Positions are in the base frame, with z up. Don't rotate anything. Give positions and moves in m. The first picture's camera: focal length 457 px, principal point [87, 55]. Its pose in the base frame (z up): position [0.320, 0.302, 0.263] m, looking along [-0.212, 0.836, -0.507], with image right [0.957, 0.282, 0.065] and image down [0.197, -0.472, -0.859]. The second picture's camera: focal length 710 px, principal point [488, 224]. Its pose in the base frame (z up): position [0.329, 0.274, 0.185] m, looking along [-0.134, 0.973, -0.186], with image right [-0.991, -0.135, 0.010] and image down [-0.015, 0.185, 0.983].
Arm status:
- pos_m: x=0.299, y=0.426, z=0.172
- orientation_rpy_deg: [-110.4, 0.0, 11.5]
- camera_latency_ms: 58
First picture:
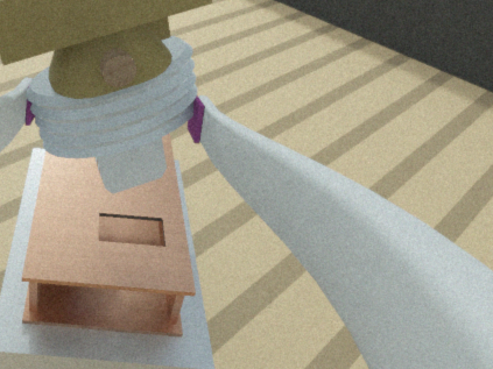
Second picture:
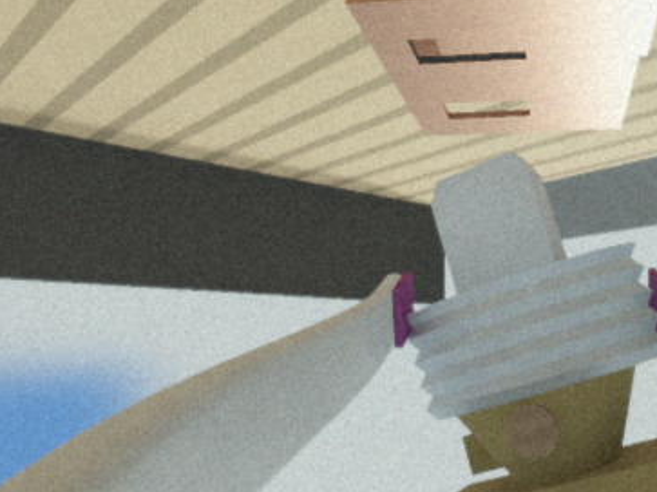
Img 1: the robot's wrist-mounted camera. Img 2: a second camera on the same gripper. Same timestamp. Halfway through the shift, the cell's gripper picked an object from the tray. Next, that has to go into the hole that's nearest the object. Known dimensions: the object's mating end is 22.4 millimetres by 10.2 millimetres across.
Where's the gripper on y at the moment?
0.426
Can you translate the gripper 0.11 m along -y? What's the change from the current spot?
x=0.000, y=-0.110, z=0.000
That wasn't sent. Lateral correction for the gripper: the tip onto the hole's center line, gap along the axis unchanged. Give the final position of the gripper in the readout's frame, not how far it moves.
x=0.301, y=0.428, z=0.172
